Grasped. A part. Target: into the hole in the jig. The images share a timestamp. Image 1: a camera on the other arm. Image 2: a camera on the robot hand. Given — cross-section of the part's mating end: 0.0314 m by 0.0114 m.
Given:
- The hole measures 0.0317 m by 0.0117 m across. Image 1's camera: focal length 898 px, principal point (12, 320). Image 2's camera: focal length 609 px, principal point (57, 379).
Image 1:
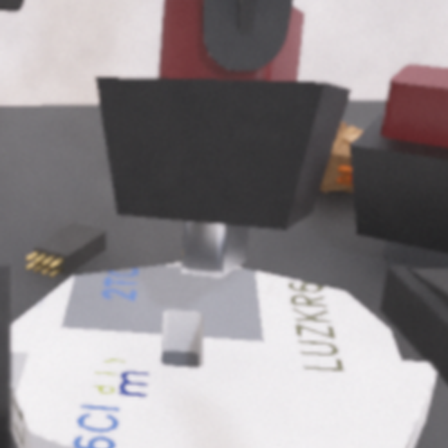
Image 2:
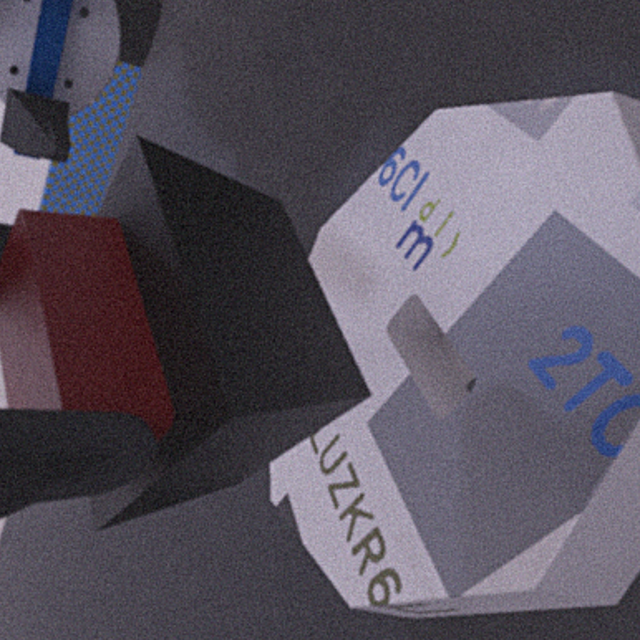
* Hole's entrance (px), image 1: (182, 337)
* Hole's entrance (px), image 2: (426, 352)
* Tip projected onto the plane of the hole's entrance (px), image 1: (207, 340)
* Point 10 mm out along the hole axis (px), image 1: (185, 307)
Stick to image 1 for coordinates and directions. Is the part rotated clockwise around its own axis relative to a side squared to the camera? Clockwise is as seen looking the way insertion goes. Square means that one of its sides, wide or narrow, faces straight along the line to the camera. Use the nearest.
Yes
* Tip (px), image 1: (214, 266)
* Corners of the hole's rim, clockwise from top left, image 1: (163, 309), (203, 312), (203, 369), (159, 365)
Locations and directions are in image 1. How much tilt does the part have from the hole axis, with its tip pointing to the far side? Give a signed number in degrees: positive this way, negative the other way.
-16
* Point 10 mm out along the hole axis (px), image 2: (385, 342)
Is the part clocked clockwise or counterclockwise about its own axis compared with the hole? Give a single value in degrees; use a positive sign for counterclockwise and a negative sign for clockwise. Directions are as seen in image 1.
-16
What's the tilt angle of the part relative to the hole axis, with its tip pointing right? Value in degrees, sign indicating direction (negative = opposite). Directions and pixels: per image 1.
0
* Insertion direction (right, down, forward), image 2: [0.97, 0.21, 0.14]
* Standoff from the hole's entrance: 23.4 mm
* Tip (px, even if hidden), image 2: (311, 351)
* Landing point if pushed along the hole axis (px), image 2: (405, 373)
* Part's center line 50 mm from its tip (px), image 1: (231, 75)
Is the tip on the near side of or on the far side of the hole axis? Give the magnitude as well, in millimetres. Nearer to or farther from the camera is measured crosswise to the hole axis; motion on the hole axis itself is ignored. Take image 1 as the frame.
Near side, 0.3 mm
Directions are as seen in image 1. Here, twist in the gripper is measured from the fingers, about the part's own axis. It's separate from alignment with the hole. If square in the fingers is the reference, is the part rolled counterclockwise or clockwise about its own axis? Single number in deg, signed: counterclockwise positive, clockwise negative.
-16
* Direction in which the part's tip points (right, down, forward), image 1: [-0.04, 0.97, 0.24]
